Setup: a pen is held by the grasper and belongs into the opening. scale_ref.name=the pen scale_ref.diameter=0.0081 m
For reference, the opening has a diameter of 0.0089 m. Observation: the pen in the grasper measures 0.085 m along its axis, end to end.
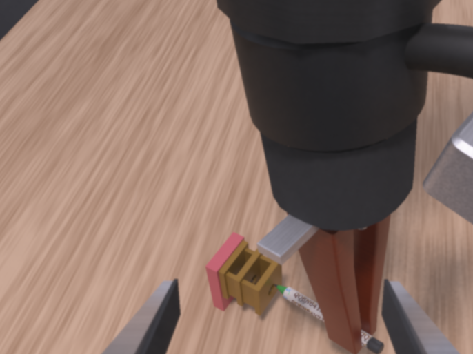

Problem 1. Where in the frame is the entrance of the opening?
(271, 289)
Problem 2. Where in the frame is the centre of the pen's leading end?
(274, 284)
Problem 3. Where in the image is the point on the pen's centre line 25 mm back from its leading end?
(303, 302)
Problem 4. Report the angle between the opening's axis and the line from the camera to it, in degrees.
73
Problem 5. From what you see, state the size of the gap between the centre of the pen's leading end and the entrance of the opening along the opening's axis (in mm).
0.3
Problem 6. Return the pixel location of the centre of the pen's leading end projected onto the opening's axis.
(271, 289)
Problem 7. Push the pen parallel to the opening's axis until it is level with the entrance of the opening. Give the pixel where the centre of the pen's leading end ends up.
(274, 284)
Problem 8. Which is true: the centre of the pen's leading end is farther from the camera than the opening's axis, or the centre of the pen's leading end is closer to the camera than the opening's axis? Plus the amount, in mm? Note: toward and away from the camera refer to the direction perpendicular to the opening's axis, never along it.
Hard to tell from this view: probably between 5.0 mm closer and 6.0 mm farther. I'd look again from closer, or from another side.
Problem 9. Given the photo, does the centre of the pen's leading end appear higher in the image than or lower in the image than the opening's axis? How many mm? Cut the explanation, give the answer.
4.0 mm higher
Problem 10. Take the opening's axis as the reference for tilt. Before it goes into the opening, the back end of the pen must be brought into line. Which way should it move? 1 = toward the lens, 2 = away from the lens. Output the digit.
2
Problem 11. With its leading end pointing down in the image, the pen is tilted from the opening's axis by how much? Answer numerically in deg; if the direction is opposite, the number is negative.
-5
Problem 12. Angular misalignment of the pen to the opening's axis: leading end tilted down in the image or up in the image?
up
